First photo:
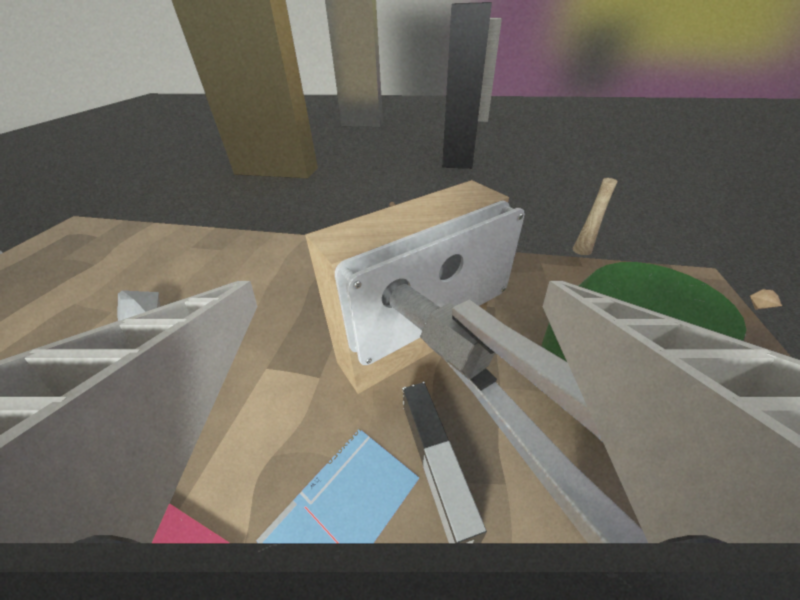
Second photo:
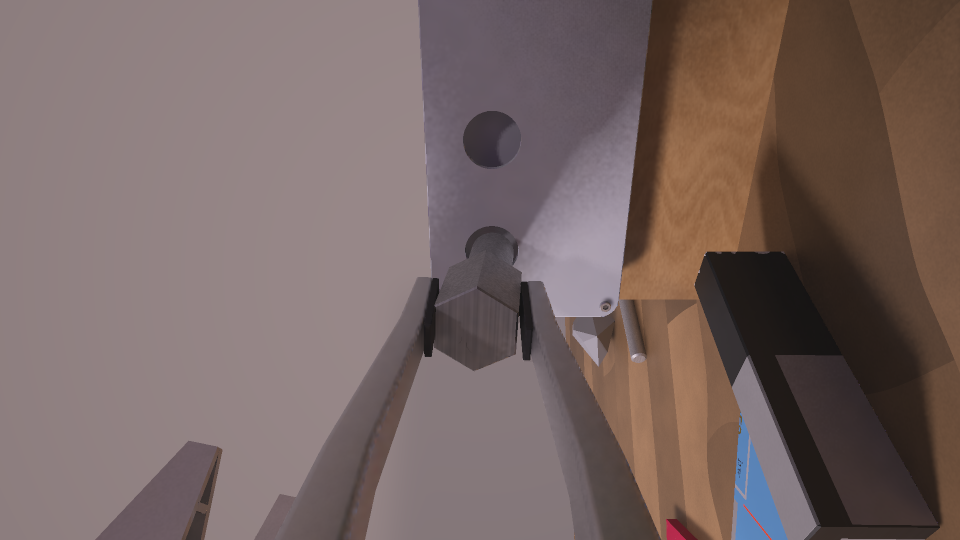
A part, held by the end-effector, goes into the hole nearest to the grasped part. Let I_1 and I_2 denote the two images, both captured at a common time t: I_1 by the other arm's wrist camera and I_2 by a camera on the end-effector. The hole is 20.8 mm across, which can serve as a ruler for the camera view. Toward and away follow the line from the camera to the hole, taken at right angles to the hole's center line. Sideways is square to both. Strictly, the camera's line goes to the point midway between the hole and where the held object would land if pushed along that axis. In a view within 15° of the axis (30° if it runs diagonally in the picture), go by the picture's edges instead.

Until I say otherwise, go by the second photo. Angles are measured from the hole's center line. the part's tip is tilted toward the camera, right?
no
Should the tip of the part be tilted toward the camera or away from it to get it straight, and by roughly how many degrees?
Toward the camera, 3.6°
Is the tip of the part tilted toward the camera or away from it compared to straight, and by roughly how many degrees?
Away from the camera, 3.6°
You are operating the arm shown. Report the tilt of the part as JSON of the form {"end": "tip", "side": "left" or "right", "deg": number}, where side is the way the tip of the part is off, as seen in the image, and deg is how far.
{"end": "tip", "side": "right", "deg": 4.6}
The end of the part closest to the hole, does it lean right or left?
It leans right.
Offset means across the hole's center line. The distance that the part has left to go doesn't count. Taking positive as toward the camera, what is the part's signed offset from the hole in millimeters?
+0.7 mm
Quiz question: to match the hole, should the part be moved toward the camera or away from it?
Away from it
